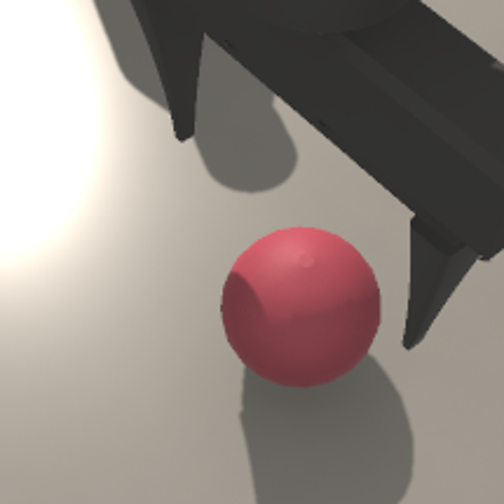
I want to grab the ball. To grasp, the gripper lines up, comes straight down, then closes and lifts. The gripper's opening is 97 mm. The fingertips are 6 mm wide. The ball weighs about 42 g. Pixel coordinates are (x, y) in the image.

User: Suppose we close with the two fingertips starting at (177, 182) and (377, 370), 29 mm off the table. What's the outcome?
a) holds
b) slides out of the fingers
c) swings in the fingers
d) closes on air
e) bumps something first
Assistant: a
